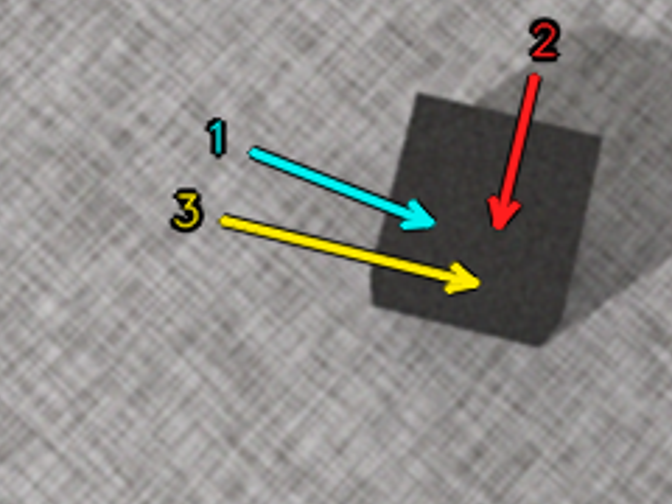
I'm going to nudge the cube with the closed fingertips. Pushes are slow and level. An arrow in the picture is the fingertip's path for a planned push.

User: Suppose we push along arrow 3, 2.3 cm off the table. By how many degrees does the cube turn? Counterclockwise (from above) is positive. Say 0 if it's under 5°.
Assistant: 43
